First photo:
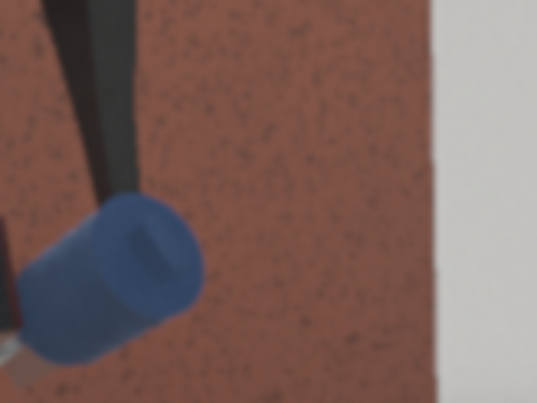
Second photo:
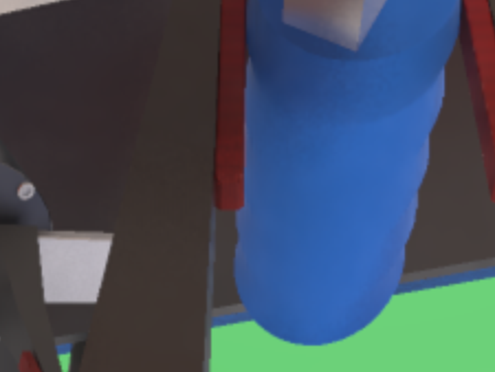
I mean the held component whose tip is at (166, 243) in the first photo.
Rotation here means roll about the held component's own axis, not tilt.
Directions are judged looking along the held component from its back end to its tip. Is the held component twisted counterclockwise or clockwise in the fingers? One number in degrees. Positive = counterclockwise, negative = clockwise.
-27
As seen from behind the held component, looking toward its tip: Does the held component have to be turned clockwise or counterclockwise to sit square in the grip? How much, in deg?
counterclockwise, 27°
